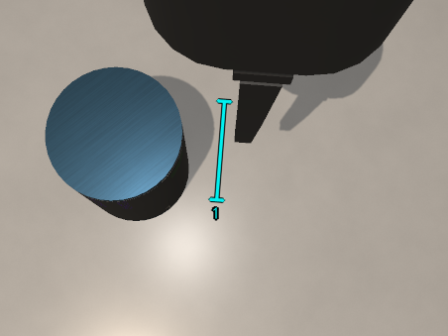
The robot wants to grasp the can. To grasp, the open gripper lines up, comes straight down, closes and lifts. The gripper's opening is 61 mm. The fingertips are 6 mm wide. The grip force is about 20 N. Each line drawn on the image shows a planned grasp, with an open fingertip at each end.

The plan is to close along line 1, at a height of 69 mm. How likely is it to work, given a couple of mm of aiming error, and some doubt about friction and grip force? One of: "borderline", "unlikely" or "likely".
unlikely
